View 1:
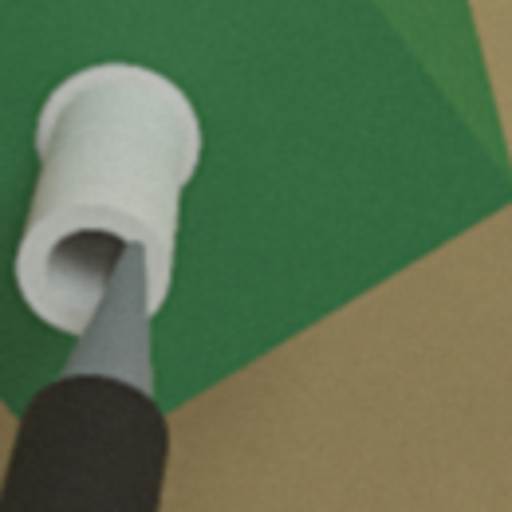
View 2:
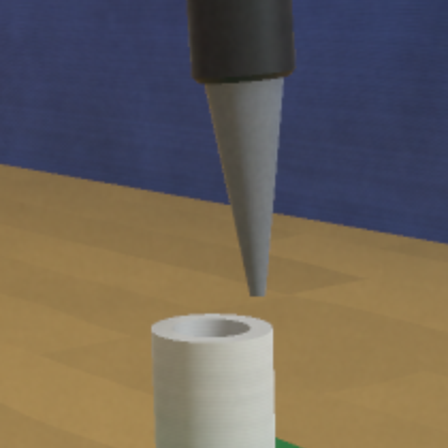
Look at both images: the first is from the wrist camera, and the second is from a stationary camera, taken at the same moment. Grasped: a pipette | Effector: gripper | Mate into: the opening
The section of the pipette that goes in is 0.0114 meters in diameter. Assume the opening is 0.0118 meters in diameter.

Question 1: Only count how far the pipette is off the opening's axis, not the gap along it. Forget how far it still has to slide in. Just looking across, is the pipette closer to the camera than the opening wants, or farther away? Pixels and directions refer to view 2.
closer

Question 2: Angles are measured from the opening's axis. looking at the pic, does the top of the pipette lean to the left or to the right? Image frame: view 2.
left

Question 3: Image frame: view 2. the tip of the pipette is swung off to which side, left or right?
right

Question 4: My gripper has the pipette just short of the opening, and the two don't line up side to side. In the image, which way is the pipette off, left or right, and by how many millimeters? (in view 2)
Right, 7.0 mm

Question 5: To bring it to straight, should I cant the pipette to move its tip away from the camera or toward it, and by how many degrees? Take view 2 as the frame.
Tip away from the camera, 3°
